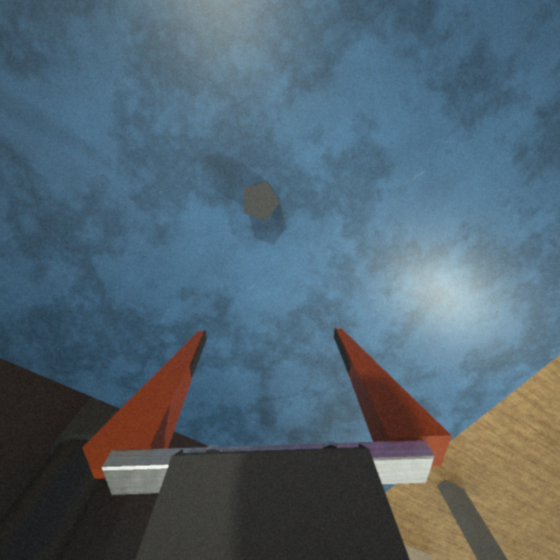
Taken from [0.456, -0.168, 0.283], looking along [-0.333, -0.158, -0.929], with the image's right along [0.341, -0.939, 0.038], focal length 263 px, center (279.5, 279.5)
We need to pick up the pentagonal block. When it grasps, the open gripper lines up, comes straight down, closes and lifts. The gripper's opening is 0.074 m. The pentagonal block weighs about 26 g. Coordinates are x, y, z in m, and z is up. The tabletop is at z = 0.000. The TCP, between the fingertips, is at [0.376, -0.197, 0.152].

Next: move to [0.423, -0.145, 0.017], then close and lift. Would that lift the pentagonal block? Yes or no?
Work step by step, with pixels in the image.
Open fingertips: [196, 202] and [273, 202]
Their height above the table: 0.017 m
Way in: a finger hits the pentagonal block at [274, 200].
Answer: No
